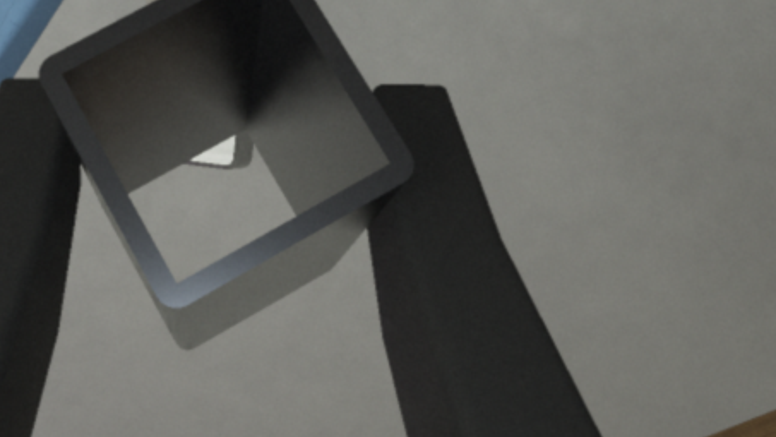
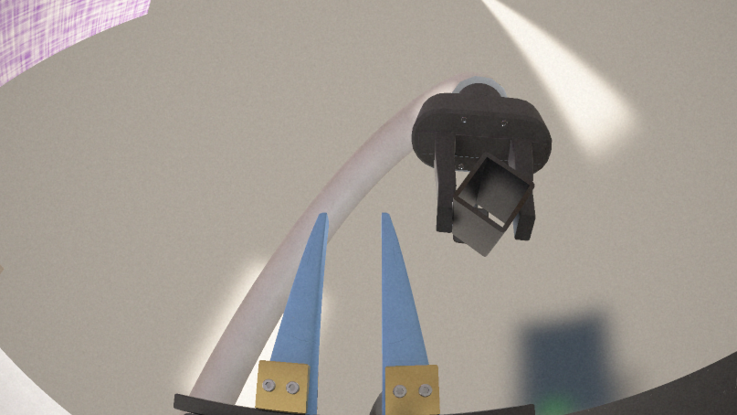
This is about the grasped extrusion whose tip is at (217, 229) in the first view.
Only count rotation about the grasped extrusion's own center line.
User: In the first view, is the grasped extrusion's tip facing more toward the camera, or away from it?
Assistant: Away

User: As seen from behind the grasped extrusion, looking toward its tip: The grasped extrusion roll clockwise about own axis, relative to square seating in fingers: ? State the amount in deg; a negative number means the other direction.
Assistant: -30

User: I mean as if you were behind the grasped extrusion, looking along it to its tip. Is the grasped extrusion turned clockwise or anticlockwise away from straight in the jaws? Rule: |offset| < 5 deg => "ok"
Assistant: Anticlockwise

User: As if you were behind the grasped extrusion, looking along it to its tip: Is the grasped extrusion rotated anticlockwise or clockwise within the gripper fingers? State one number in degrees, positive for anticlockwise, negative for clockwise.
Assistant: +30
